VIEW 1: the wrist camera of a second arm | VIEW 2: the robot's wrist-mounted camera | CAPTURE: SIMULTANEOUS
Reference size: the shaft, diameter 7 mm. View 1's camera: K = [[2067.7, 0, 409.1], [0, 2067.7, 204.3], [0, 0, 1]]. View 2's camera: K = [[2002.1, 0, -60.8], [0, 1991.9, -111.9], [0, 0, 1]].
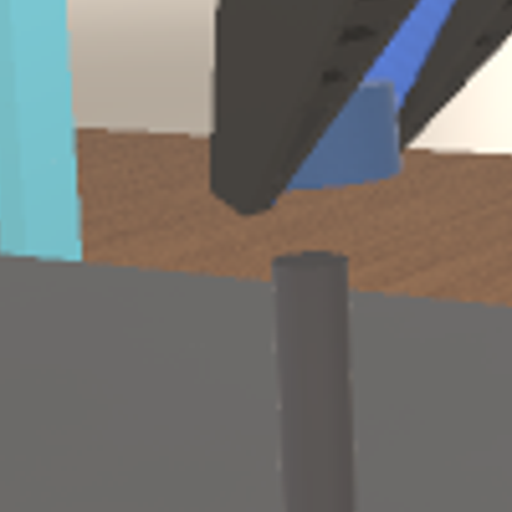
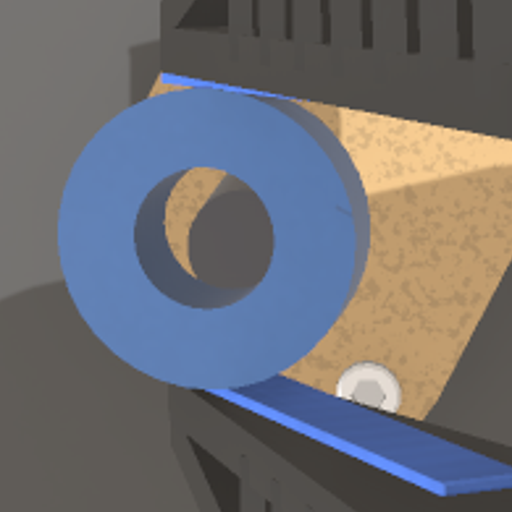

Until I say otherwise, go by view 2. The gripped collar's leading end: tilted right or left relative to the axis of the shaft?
Right
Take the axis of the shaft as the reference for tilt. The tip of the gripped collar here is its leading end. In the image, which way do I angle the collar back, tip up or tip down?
Tip up
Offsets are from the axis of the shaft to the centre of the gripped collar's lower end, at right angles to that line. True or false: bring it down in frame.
True
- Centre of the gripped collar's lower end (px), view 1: [316, 180]
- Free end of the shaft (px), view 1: [309, 259]
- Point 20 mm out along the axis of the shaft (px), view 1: [300, 40]
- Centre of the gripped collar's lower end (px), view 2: [229, 223]
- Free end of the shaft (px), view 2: [245, 248]
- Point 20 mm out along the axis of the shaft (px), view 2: [217, 306]
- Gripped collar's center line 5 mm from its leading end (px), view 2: [214, 231]
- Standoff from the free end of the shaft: 6.9 mm
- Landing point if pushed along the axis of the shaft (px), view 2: [238, 207]
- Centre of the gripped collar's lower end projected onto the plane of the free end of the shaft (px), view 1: [319, 254]
